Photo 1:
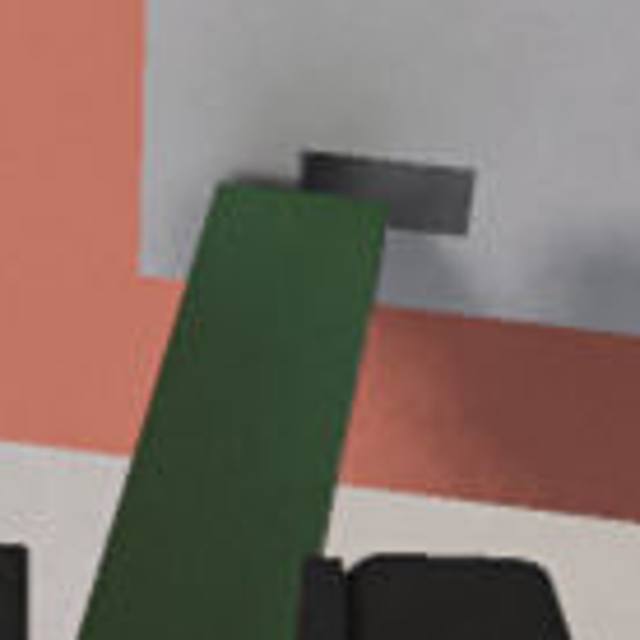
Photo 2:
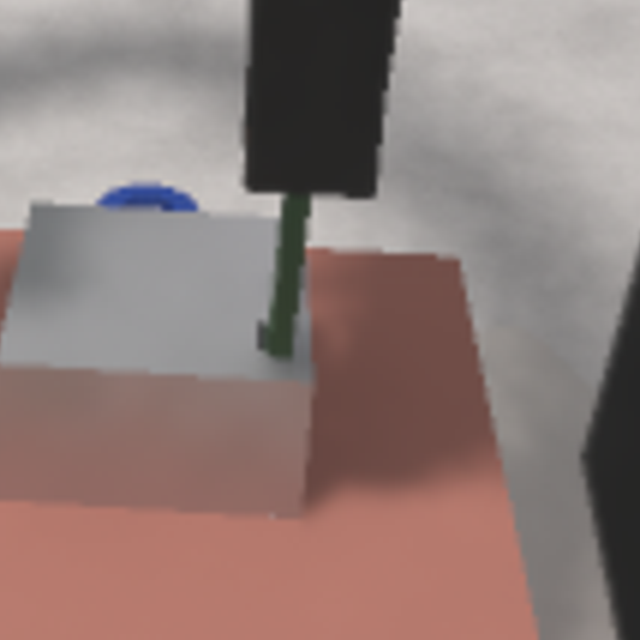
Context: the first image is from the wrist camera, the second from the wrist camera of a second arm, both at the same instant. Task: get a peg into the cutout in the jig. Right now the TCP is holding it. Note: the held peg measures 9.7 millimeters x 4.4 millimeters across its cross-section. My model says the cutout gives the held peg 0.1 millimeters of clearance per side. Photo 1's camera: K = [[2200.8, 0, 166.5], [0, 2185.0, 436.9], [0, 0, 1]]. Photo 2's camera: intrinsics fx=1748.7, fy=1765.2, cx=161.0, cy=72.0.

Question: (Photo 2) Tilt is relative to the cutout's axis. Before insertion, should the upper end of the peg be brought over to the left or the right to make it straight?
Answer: left

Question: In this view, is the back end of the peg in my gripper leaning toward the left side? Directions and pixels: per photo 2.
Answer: No

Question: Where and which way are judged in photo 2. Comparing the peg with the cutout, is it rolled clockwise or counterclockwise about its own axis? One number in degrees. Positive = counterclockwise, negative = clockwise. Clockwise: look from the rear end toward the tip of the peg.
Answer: 0

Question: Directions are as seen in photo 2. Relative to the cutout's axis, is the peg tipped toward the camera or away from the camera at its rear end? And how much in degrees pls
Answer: 1 degree toward

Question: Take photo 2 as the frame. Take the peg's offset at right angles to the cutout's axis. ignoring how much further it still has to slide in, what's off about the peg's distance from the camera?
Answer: it's too close

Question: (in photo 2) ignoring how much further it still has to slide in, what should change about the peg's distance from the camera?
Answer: make it farther

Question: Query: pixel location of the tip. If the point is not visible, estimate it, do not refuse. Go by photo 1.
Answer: (299, 223)

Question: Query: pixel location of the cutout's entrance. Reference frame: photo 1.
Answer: (384, 194)

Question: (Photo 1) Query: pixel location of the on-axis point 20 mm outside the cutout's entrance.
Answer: (347, 407)

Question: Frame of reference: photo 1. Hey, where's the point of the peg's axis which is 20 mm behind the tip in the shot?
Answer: (242, 449)

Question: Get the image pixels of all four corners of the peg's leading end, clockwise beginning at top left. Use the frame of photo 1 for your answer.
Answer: (217, 181), (388, 202), (381, 265), (214, 243)

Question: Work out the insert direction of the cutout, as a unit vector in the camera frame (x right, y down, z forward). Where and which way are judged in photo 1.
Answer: [0.17, -0.62, 0.77]

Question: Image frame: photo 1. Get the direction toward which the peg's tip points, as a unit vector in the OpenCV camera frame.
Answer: [0.19, -0.64, 0.74]

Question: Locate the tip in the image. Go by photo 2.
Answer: (279, 342)

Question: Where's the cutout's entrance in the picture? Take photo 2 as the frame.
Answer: (270, 336)

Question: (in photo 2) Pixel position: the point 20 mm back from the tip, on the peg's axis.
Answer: (290, 250)

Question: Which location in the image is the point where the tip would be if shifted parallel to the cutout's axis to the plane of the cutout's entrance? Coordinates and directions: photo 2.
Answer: (278, 351)

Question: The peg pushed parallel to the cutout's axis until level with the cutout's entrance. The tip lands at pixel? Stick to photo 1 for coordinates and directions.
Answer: (303, 206)
